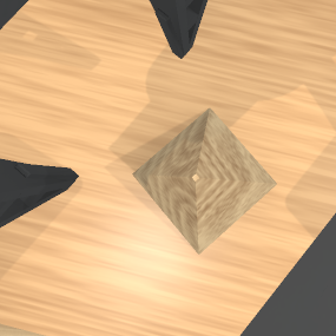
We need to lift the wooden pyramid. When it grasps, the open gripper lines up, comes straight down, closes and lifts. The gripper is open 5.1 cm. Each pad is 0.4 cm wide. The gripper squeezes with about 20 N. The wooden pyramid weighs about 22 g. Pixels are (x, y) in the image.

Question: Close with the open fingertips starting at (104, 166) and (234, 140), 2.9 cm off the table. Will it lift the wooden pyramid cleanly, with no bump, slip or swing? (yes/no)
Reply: no
